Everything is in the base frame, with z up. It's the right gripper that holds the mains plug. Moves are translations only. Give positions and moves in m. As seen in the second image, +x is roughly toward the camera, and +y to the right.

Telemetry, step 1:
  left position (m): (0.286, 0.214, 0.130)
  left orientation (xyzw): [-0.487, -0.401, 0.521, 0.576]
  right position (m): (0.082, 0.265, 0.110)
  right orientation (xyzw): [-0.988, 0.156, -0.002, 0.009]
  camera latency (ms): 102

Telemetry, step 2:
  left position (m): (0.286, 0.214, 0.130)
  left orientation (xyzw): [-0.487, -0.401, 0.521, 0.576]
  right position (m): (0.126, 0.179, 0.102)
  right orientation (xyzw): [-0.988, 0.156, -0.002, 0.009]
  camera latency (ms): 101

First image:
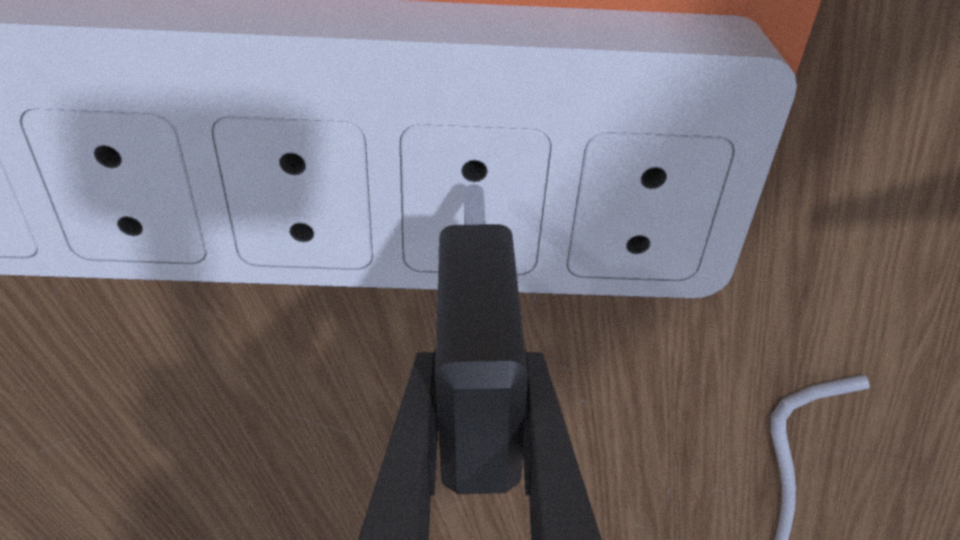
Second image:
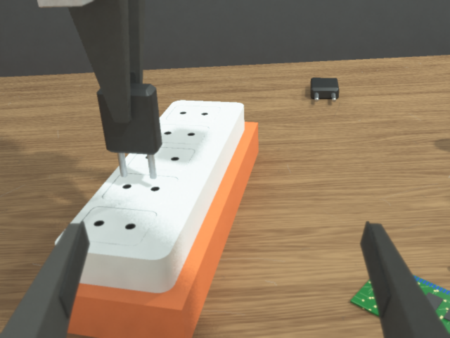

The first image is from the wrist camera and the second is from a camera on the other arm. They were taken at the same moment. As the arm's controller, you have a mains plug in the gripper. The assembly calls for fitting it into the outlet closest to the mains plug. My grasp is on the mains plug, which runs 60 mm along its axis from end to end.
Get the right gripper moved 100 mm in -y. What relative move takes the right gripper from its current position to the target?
(0.000, -0.100, 0.000)
